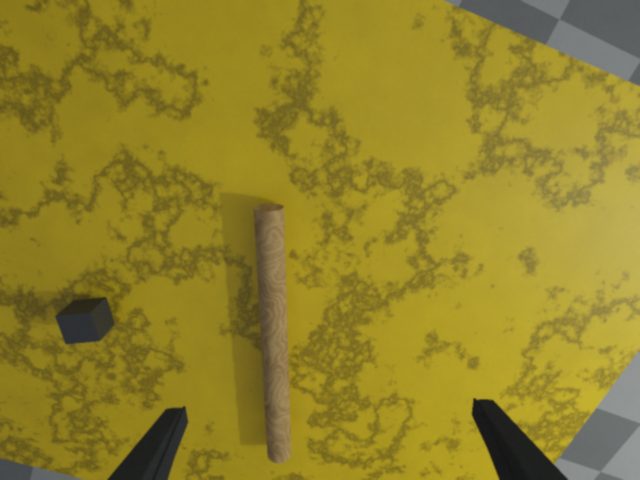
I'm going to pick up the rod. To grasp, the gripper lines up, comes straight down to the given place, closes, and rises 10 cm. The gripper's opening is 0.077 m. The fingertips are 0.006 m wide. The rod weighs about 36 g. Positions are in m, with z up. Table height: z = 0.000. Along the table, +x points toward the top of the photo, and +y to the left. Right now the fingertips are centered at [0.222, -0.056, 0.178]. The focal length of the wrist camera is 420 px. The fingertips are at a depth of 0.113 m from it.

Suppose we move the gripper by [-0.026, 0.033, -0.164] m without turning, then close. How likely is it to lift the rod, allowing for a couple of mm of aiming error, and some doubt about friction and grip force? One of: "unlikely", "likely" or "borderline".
borderline

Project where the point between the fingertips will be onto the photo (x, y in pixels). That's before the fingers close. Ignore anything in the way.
[273, 260]

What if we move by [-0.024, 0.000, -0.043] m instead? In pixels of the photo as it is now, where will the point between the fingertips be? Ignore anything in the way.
[326, 377]

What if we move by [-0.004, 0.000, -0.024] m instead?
[327, 365]

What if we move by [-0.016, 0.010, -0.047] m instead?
[299, 354]

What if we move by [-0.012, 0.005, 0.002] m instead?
[311, 451]

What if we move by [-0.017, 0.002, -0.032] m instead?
[321, 383]

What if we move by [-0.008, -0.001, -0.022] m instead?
[329, 381]

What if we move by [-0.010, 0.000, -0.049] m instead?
[325, 339]
